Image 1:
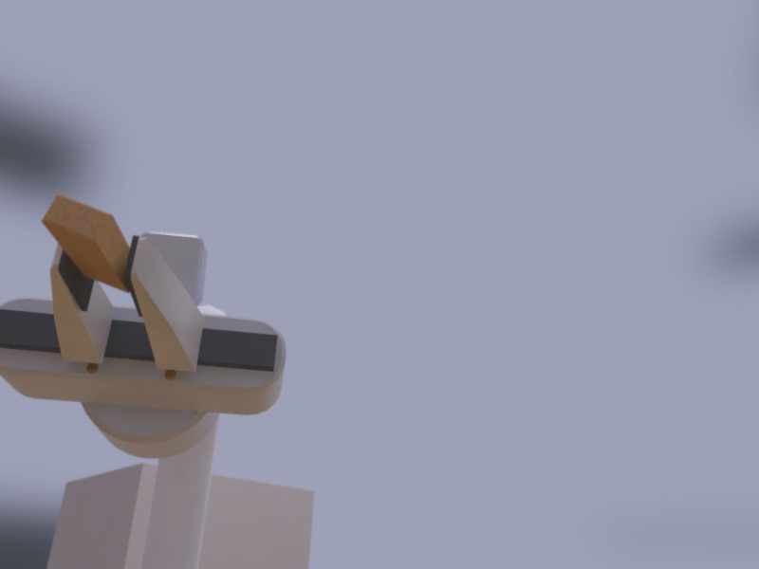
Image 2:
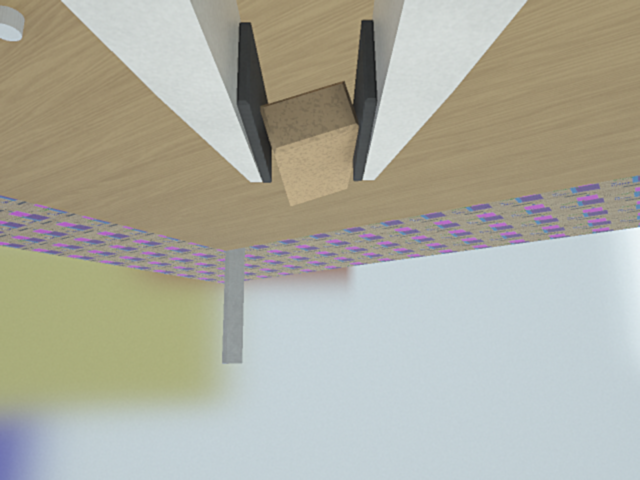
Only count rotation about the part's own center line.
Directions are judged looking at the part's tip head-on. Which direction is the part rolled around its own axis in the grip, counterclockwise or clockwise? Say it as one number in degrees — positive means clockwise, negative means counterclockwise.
17
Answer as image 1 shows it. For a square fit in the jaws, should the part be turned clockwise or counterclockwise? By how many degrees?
counterclockwise, 17°
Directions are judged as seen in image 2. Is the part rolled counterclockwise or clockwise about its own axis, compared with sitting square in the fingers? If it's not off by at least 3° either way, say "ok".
counterclockwise
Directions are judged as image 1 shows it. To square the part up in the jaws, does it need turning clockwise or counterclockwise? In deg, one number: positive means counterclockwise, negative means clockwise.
17
